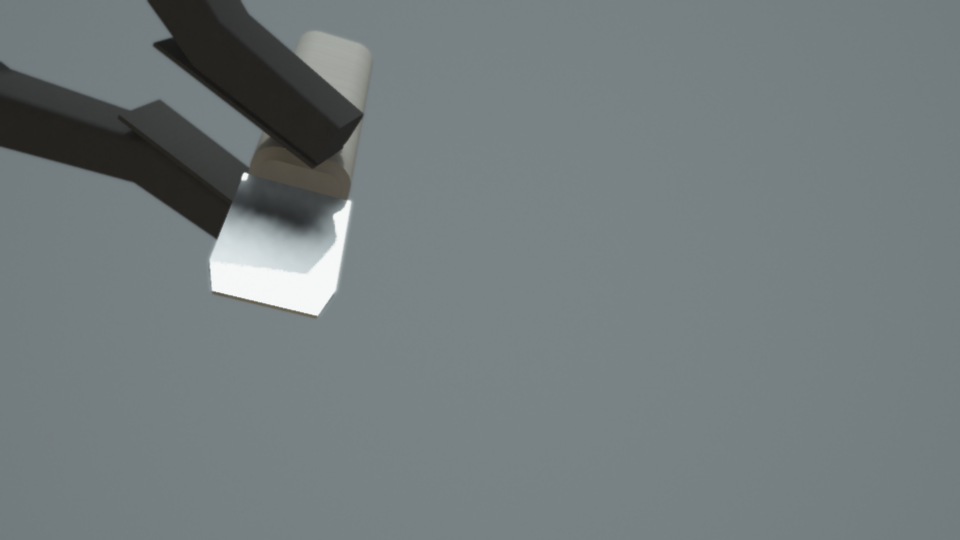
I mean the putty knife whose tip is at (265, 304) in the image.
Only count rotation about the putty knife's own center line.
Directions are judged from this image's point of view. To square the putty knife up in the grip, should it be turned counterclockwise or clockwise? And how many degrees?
15° clockwise
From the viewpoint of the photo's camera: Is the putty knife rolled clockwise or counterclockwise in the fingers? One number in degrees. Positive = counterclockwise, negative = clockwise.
15
